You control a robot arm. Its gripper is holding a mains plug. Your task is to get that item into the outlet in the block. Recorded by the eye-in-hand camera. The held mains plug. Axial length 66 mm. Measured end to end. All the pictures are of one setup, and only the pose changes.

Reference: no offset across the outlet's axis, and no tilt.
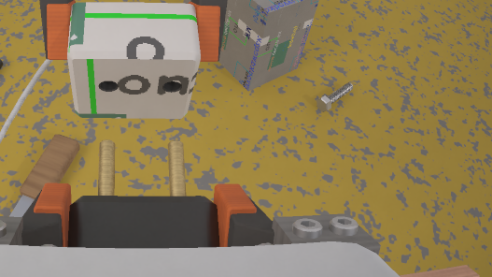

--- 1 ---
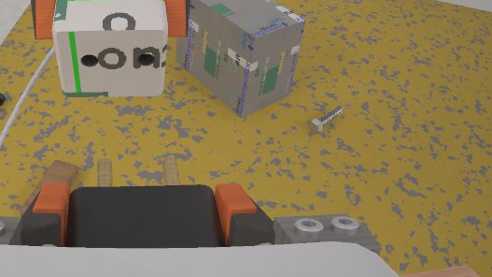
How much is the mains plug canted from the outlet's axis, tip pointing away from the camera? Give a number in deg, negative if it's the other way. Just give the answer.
17
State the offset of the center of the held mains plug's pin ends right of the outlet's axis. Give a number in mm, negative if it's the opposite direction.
6
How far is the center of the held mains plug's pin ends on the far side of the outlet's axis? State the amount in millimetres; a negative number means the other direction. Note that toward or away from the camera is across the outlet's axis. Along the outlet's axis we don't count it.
4
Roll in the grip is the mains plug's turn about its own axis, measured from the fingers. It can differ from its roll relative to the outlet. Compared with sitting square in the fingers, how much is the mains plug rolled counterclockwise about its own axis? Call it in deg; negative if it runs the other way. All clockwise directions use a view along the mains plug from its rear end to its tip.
0
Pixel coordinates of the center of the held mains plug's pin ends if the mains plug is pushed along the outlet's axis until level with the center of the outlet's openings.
(134, 67)

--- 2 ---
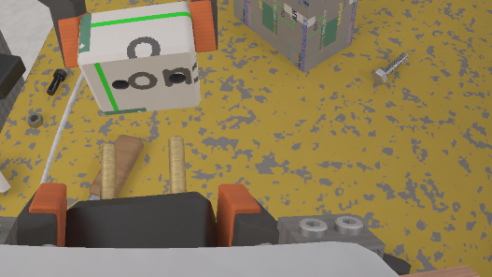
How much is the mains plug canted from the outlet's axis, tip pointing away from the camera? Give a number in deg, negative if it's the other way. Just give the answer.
-1
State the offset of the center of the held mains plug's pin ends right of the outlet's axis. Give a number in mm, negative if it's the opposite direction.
-2
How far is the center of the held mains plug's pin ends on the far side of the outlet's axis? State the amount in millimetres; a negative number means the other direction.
-13
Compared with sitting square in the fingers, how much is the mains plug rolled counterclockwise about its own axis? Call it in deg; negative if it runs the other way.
16
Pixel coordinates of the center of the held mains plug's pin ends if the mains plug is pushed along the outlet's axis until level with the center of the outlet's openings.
(140, 58)
